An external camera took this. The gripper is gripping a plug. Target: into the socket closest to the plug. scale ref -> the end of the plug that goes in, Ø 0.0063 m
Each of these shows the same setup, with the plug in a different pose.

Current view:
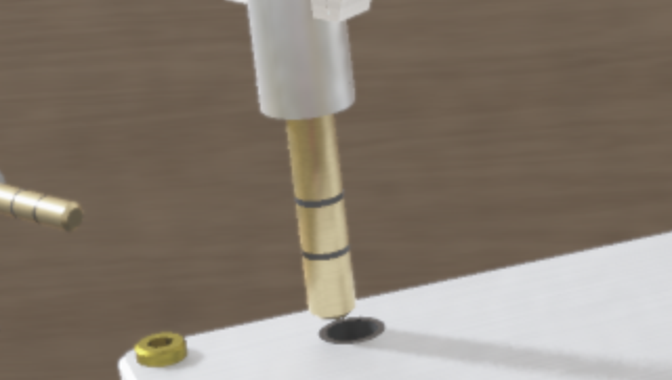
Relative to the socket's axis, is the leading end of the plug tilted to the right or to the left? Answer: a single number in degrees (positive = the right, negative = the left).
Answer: 0
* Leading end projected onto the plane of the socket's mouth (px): x=335, y=332

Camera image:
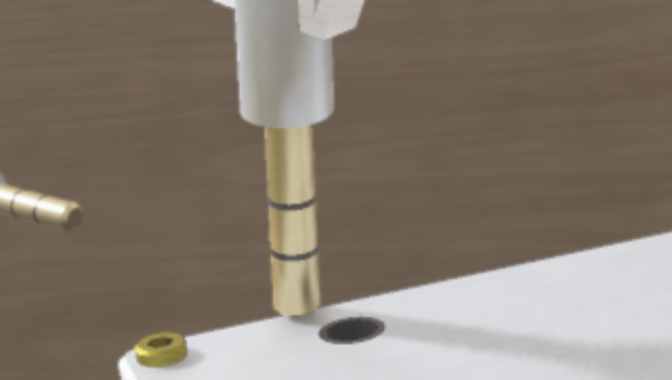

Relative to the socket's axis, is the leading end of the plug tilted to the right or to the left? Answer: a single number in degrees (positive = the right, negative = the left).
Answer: -4
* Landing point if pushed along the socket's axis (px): x=297, y=312

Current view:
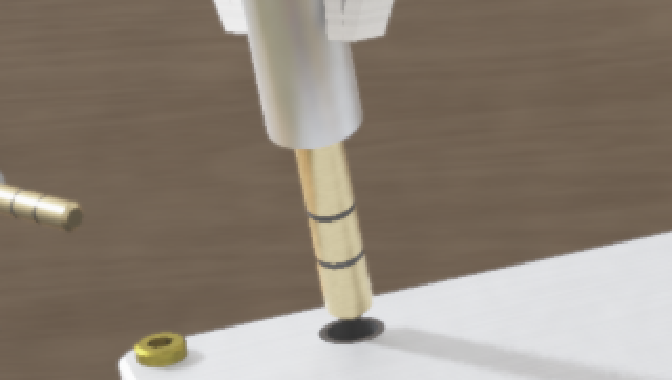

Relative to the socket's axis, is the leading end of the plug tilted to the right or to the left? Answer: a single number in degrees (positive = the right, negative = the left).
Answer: 4
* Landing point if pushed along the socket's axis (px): x=353, y=329

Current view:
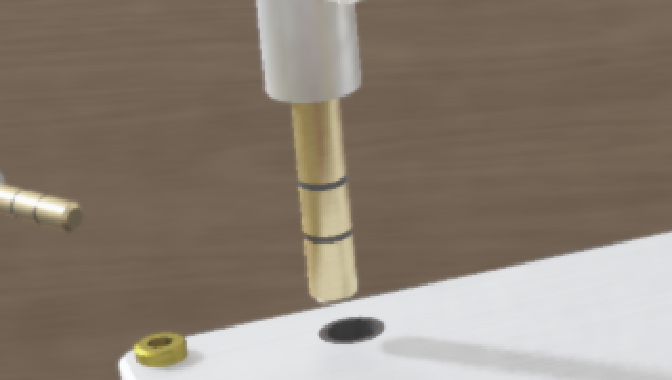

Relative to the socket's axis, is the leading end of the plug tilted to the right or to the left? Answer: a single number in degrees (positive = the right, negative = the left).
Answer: -1
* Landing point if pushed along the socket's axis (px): x=338, y=336

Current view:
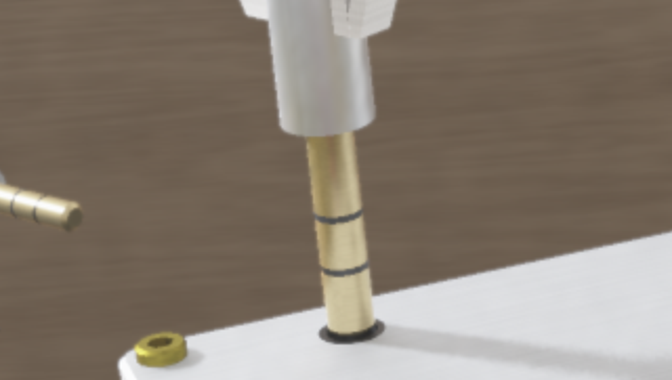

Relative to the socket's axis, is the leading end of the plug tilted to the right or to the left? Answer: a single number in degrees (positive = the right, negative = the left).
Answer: 0
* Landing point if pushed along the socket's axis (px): x=352, y=330

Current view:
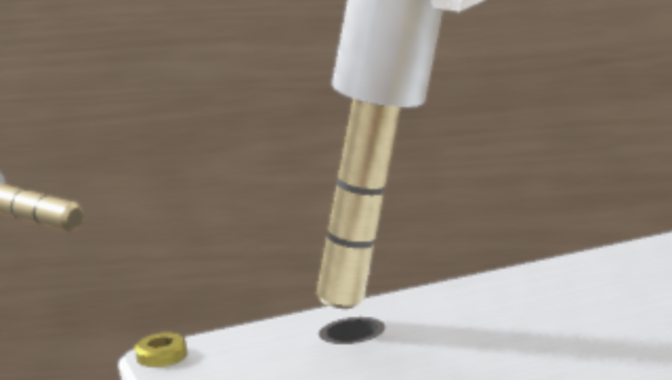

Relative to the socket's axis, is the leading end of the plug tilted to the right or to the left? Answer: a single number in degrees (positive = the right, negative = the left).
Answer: -16
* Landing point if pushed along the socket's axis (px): x=341, y=326

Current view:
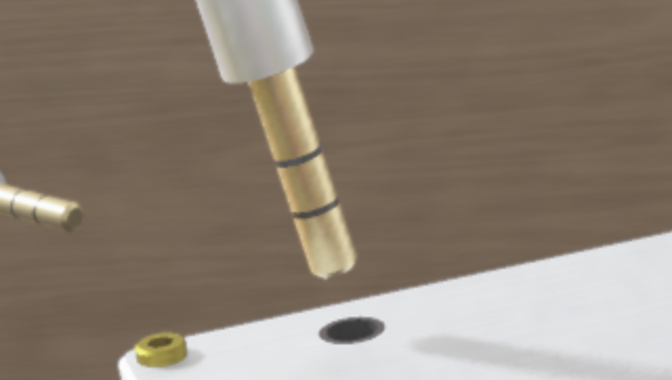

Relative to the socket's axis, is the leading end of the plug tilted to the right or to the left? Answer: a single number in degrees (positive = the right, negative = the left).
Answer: 11
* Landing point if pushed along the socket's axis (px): x=343, y=331

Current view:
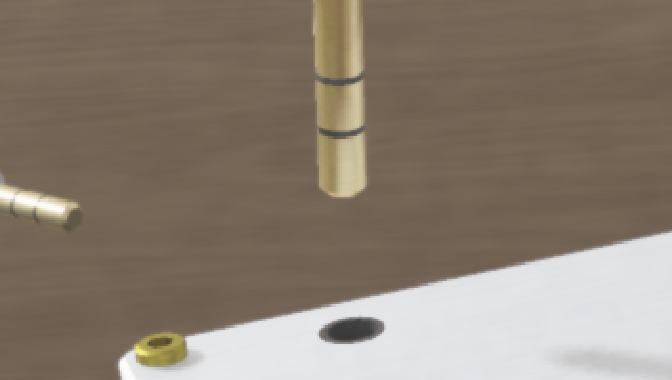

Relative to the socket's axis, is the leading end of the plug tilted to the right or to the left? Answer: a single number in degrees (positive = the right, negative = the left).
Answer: -4
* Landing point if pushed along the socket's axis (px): x=358, y=327
